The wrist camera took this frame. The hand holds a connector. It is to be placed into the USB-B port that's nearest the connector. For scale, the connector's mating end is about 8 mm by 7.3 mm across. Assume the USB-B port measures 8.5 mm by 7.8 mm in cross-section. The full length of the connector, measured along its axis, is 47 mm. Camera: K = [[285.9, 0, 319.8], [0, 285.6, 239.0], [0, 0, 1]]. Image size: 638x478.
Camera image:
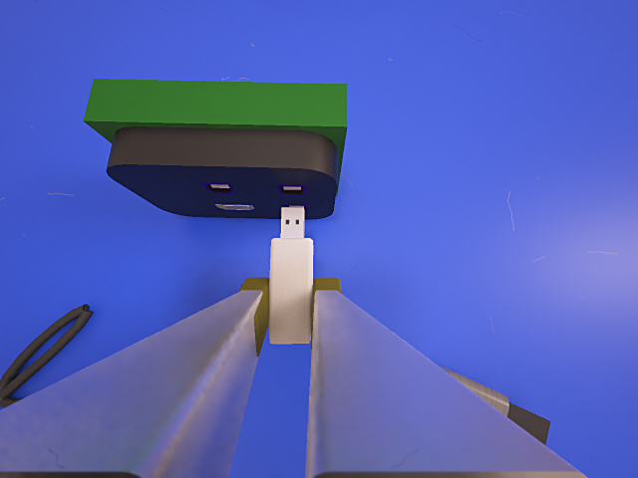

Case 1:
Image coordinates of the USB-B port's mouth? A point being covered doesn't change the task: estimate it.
(292, 190)
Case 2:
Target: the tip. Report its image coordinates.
(293, 210)
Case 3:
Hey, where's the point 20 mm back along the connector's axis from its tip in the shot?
(292, 263)
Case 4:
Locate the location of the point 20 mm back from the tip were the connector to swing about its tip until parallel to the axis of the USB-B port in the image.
(291, 263)
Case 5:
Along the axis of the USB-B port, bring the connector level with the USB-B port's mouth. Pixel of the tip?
(294, 193)
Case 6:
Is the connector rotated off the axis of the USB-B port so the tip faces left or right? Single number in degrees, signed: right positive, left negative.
-1
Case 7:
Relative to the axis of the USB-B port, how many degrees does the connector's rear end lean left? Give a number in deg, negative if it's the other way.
-1
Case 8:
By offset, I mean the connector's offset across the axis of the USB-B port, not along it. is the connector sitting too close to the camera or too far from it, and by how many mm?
too far from the camera, 3 mm
